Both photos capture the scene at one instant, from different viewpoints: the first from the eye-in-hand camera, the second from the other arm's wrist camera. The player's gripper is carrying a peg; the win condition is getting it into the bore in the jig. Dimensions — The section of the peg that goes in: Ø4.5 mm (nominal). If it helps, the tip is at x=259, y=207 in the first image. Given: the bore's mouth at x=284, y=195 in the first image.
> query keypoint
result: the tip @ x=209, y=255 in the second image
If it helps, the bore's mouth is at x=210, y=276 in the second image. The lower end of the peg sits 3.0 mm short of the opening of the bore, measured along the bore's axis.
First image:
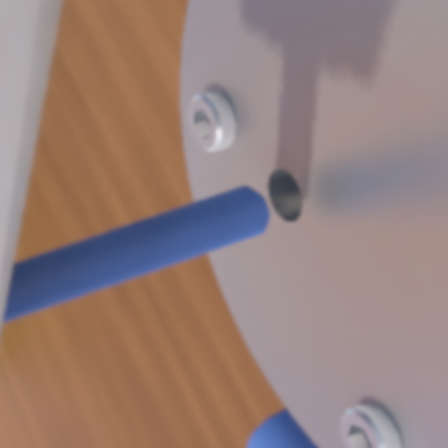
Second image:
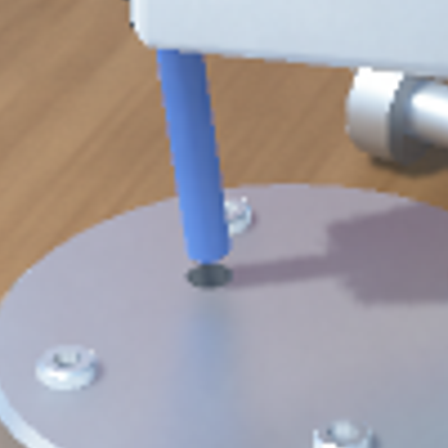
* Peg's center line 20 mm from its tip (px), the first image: x=43, y=280
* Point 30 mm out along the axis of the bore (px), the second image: x=196, y=13
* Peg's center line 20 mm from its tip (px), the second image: x=184, y=83
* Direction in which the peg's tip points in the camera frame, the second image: [0.04, 0.84, 0.54]
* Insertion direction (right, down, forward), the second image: [-0.04, 0.85, 0.52]
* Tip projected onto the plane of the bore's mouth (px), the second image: x=210, y=280
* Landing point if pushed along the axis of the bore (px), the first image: x=290, y=199
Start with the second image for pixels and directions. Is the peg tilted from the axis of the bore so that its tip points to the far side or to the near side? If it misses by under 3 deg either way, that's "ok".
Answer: ok
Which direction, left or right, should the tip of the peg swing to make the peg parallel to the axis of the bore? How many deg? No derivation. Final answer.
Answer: Left, 5 deg
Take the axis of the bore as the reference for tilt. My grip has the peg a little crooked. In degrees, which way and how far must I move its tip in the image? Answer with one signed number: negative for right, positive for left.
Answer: 5°
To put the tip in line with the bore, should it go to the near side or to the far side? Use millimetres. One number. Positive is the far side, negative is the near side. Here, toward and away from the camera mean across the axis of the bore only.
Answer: +0.7
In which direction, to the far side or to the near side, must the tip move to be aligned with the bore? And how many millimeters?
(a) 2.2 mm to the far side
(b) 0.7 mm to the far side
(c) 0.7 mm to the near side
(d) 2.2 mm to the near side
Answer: b
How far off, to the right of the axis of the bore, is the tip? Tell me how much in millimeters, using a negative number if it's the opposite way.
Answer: +0.1
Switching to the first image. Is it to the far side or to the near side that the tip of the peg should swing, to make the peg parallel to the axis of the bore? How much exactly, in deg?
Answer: Far side, 3 deg
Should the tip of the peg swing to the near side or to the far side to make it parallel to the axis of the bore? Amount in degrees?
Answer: Far side, 3 deg
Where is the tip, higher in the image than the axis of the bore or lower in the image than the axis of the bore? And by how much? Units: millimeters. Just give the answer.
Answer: Lower, 0.4 mm
